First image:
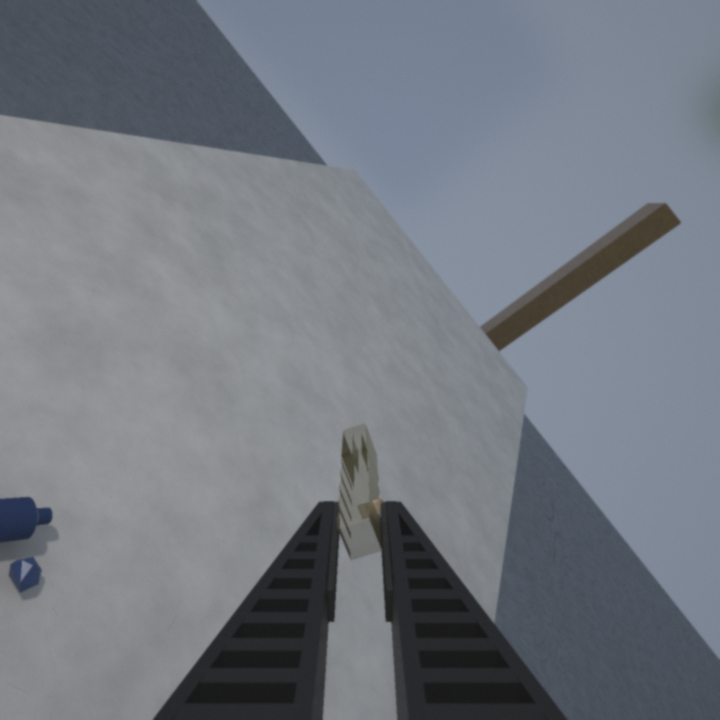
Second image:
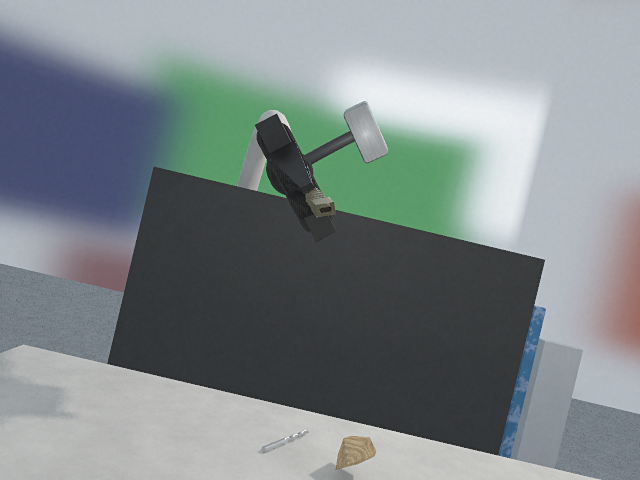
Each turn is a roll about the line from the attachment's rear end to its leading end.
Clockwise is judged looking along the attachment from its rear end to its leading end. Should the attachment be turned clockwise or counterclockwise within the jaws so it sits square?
clockwise
